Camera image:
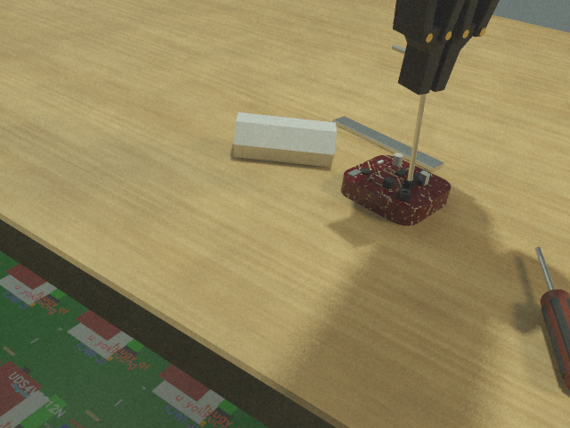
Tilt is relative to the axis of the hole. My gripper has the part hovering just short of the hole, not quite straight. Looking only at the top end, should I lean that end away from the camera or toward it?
Away from the camera.
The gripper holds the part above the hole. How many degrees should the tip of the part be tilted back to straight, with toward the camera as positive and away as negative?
+3°
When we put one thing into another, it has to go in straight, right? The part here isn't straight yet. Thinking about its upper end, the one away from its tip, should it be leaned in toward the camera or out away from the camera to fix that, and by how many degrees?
Out away from the camera, 3 degrees.
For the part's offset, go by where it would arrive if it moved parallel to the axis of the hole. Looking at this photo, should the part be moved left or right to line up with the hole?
It should be moved left.
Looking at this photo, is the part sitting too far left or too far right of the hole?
It's sitting too far right.
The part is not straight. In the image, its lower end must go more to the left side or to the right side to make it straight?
left
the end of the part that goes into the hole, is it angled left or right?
right
